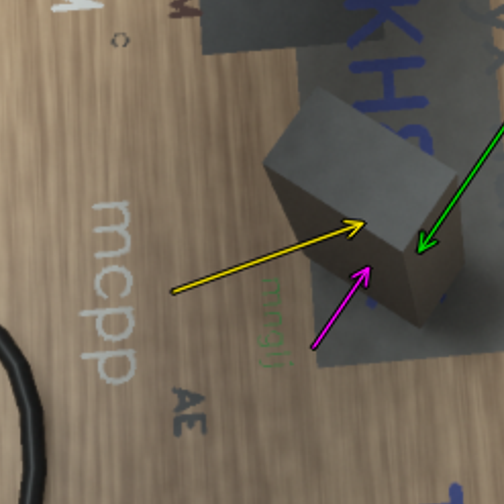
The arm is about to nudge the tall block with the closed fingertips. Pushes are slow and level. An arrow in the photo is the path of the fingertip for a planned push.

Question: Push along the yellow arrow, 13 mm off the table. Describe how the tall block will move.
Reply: It slides, and turns clockwise by about 35° (seen from above).

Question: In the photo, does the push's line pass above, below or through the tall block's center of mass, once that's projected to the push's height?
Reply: Above it

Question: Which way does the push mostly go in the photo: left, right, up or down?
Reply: right

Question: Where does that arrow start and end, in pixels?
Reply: From (173, 291) to (362, 223)
